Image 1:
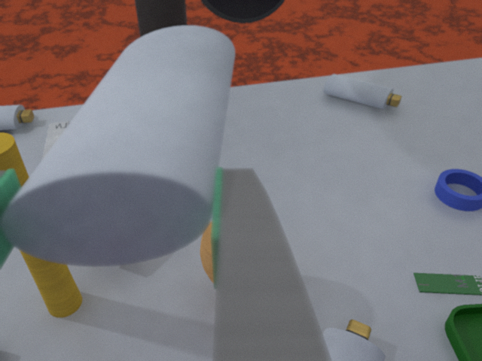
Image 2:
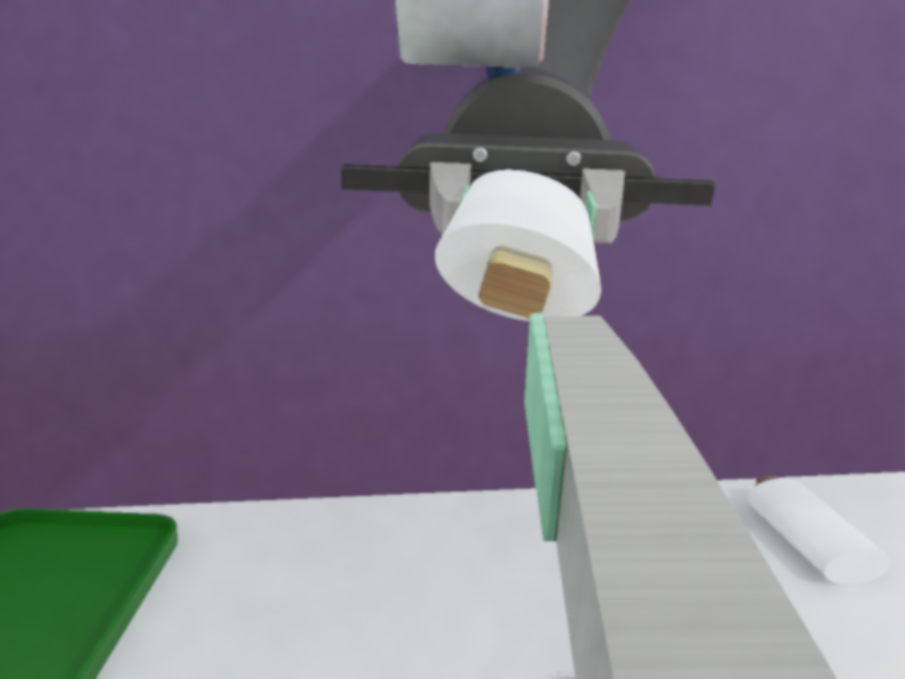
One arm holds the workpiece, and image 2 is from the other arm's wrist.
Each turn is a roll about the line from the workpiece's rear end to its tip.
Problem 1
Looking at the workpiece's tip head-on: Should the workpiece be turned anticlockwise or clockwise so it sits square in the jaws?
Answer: Anticlockwise
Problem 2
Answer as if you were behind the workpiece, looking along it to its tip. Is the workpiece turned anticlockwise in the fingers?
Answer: Yes
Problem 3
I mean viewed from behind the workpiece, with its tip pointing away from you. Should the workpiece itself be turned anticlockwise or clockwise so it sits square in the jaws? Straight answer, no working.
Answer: Clockwise
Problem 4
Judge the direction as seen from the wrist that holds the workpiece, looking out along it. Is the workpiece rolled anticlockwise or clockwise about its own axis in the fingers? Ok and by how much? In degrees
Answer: Anticlockwise, 13.3°
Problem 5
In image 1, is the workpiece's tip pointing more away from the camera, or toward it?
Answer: Away
